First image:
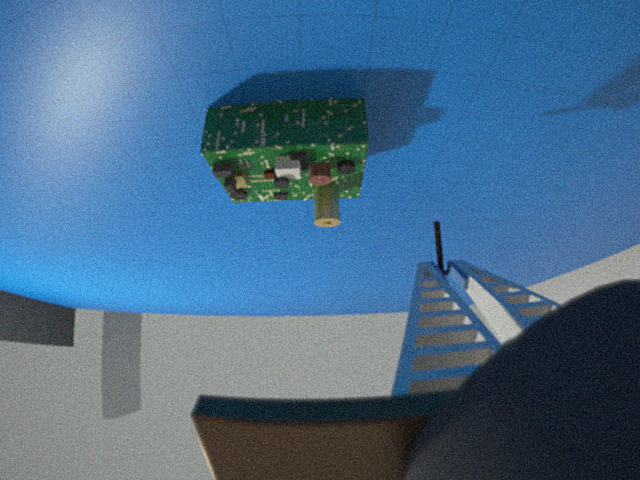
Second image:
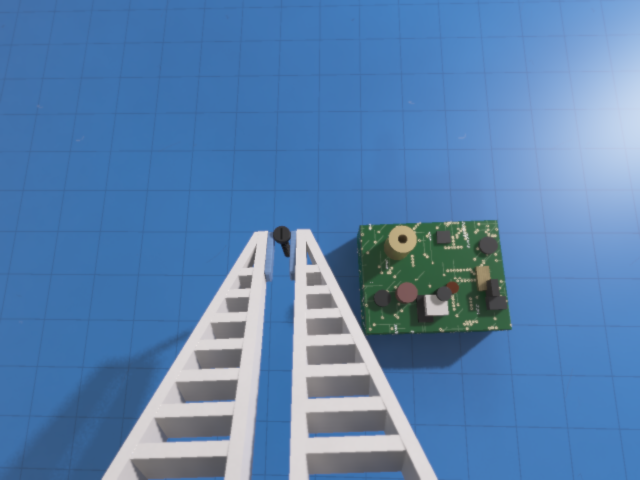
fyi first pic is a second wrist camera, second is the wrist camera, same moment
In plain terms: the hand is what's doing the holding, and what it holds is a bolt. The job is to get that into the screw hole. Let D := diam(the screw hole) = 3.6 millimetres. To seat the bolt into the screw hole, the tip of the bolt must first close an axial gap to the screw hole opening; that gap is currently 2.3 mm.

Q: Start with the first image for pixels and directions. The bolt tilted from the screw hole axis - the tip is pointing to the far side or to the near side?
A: Near side
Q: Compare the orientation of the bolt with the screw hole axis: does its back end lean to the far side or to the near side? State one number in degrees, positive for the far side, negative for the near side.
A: 6
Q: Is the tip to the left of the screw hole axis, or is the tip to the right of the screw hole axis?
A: Right
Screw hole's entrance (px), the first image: (327, 222)
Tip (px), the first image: (436, 221)
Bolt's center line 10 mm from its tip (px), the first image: (439, 247)
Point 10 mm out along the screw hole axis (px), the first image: (328, 247)
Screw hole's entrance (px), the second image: (402, 239)
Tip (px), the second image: (288, 253)
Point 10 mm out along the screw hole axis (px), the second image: (407, 232)
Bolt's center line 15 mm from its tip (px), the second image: (283, 240)
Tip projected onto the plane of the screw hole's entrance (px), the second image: (288, 255)
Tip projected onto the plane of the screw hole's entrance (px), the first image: (435, 216)
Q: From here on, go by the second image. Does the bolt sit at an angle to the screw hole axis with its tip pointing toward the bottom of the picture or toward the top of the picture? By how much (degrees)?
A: 6° down
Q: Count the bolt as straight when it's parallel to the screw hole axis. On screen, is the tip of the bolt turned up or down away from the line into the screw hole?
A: down
